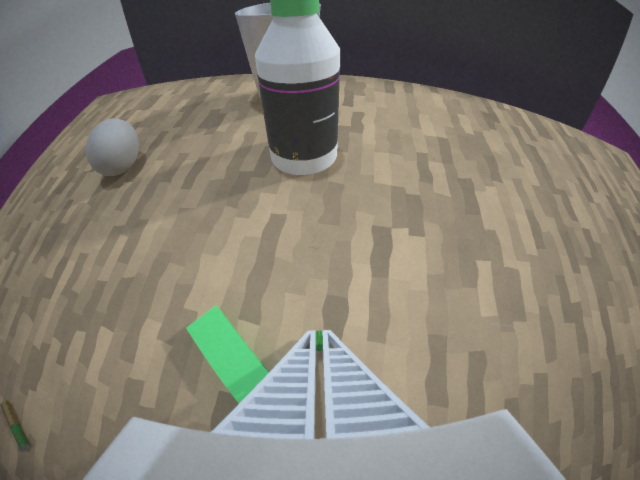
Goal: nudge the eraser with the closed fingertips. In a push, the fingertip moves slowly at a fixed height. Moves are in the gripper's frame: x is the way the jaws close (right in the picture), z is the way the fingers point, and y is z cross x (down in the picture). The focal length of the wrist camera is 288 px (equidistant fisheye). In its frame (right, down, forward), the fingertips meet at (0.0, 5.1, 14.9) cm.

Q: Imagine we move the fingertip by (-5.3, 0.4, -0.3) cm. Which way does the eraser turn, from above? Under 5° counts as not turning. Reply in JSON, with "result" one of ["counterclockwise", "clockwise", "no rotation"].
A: {"result": "counterclockwise"}

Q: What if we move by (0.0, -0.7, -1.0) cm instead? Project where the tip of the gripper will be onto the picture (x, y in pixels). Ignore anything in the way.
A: (318, 330)
